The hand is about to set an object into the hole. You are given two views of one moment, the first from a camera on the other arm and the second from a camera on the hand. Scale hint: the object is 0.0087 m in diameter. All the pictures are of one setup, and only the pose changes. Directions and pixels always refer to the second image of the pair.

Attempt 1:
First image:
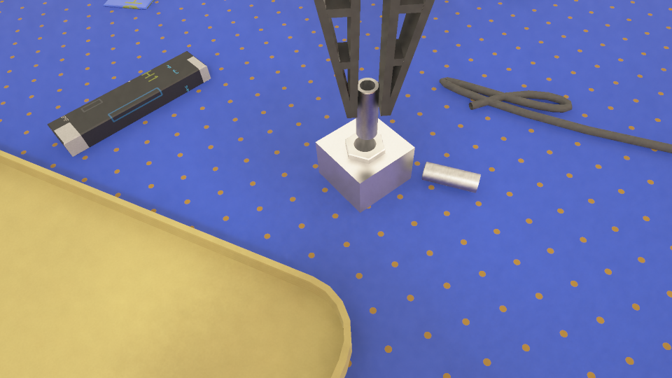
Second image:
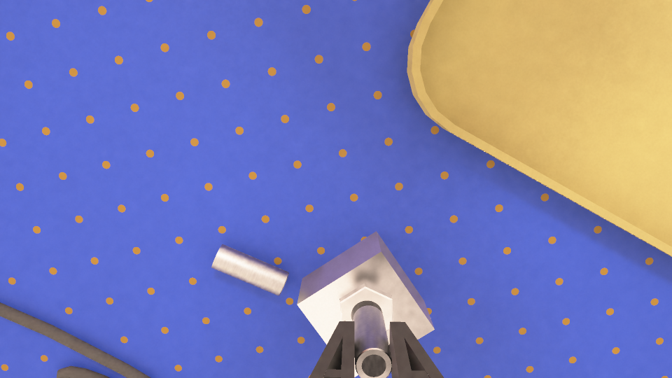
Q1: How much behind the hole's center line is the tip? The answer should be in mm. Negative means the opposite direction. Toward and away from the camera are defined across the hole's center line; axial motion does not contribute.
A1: -4.2

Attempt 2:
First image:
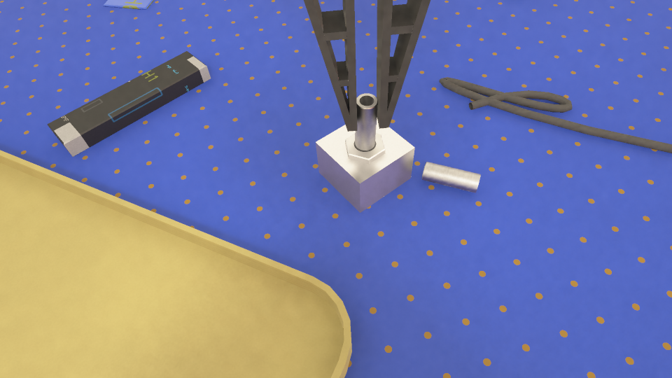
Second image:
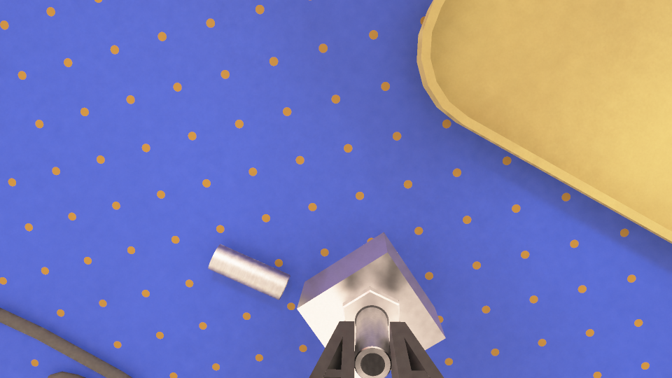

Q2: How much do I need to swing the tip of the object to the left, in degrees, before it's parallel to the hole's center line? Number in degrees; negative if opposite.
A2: 1

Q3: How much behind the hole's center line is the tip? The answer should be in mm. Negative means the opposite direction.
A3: -0.1

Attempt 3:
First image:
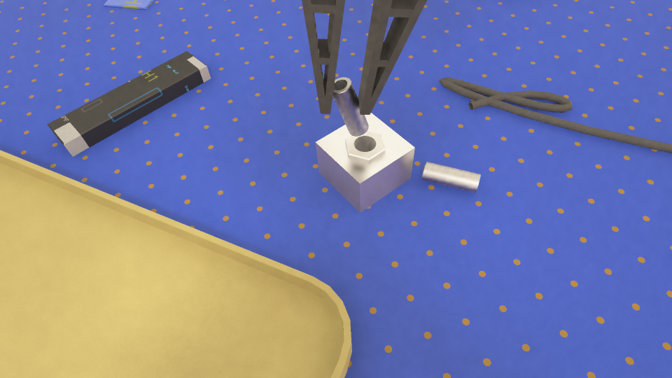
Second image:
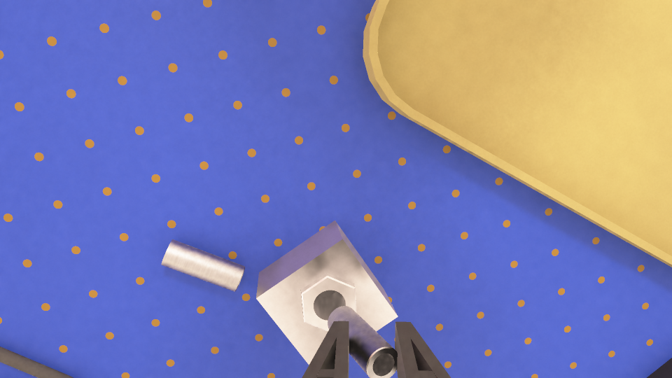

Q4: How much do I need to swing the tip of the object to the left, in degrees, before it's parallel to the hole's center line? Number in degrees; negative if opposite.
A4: -16

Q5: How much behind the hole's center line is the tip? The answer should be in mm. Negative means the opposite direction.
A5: 1.1

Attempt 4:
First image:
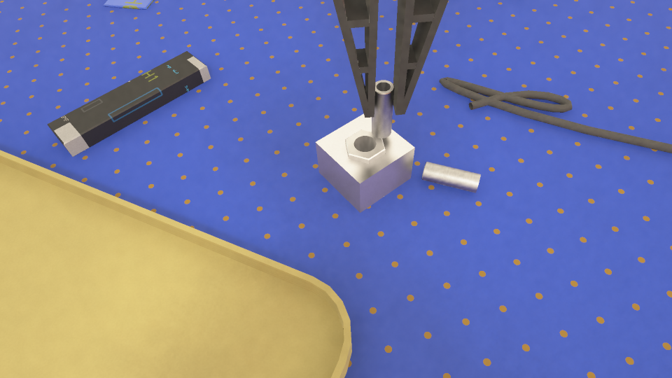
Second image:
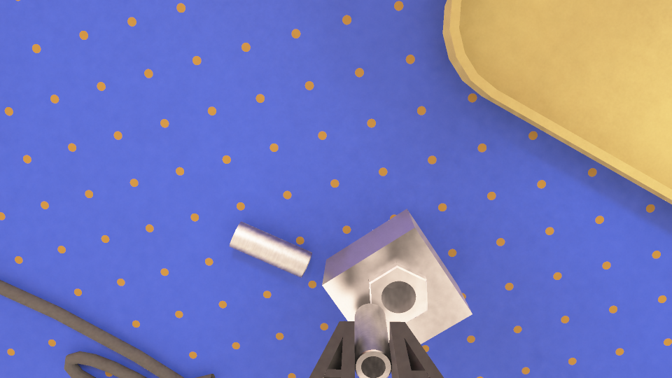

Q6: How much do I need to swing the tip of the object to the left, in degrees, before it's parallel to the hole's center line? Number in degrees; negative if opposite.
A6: 0

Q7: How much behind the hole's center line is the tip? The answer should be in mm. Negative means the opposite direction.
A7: 4.8
